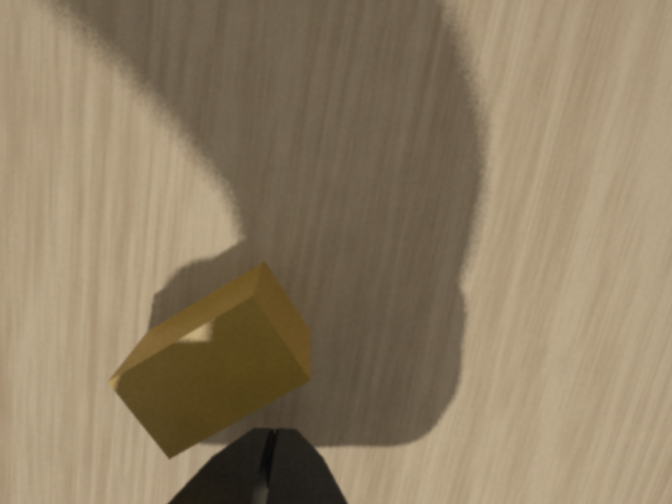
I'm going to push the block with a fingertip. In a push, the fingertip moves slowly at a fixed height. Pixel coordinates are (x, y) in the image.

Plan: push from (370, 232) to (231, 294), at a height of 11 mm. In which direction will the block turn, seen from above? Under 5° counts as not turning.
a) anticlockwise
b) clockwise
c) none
a
